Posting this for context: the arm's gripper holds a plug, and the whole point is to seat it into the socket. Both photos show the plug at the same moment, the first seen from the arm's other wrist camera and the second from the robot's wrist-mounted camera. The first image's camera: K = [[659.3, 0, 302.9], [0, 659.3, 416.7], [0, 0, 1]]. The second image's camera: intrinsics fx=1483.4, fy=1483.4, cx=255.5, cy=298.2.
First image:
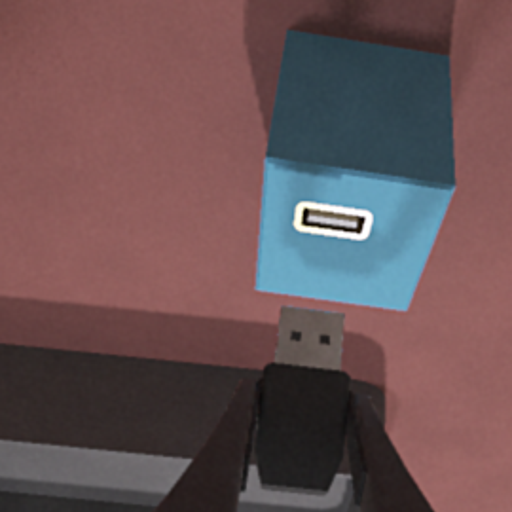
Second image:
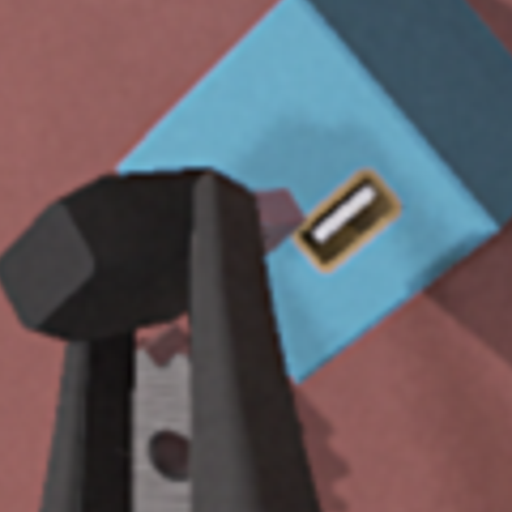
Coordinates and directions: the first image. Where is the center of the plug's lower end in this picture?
(312, 313)
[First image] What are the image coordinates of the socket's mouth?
(333, 221)
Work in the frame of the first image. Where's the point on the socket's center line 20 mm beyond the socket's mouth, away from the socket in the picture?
(326, 299)
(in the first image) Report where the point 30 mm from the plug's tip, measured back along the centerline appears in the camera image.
(296, 471)
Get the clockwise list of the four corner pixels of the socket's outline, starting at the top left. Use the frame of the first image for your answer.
(302, 206), (367, 215), (362, 235), (299, 226)
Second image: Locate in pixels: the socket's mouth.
(345, 221)
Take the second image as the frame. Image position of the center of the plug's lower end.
(263, 235)
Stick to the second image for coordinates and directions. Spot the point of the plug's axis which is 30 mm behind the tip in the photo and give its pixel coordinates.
(68, 263)
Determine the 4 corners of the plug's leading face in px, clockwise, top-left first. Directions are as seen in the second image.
(218, 248), (288, 185), (309, 220), (238, 282)
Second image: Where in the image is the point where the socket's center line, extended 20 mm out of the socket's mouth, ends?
(277, 277)
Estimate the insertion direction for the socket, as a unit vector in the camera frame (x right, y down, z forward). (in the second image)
[0.42, -0.35, 0.84]
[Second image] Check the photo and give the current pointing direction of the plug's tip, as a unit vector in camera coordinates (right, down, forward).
[0.60, -0.12, 0.79]
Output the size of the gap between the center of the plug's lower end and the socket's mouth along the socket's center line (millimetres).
20 mm
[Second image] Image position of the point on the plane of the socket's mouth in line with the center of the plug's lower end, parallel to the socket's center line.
(333, 183)
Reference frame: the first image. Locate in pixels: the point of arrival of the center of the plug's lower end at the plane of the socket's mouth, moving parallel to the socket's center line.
(319, 235)
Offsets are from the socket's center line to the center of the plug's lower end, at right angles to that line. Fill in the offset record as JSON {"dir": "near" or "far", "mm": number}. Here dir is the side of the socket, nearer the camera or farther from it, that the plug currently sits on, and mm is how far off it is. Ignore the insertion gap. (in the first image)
{"dir": "far", "mm": 4}
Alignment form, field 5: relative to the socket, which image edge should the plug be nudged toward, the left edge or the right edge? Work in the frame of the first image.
Right edge
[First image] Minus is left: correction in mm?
2 mm
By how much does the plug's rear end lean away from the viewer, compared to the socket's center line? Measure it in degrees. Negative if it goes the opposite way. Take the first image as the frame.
17
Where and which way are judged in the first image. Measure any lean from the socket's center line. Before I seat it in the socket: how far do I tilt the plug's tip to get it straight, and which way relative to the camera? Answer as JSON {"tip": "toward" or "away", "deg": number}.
{"tip": "away", "deg": 17}
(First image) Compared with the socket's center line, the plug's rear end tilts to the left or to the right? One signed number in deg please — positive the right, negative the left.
0
